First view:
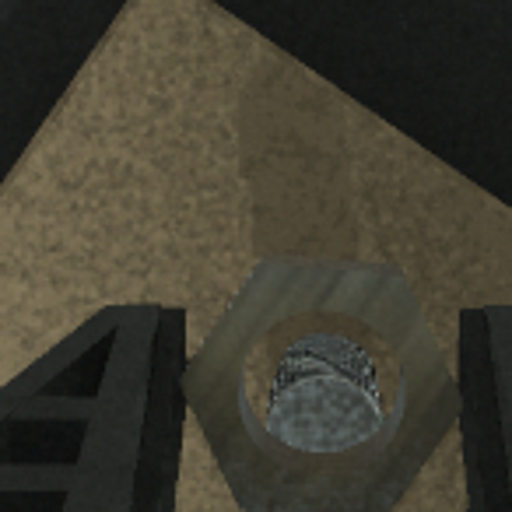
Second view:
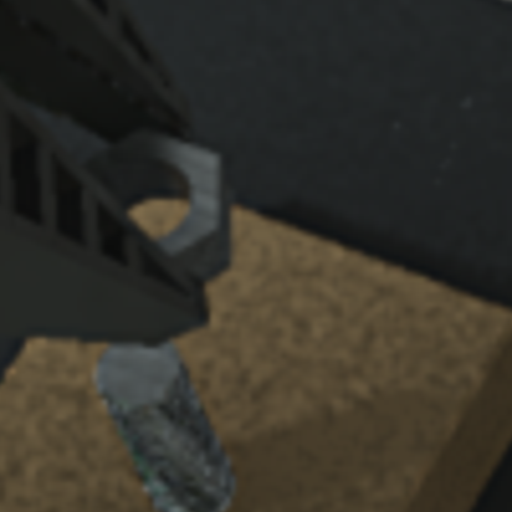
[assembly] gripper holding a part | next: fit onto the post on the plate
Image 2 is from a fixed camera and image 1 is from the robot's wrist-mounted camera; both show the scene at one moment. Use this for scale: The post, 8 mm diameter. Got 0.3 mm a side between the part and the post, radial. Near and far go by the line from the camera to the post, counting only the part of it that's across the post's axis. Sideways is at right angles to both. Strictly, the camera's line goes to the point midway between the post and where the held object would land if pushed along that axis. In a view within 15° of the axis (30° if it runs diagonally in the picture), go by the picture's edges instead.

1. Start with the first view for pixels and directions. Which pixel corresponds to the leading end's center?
[321, 374]

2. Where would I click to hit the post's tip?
[325, 434]

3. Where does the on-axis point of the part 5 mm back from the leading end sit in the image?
[321, 388]

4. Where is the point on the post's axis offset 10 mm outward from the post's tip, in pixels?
[325, 462]

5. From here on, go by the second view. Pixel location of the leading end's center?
[160, 240]

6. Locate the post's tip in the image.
[137, 368]

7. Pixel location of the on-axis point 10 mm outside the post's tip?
[110, 311]

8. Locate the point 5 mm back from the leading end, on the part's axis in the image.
[147, 210]

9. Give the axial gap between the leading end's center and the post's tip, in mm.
19.5 mm

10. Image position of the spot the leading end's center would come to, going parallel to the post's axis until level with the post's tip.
[210, 353]

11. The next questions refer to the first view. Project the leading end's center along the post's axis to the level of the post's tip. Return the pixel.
[322, 332]
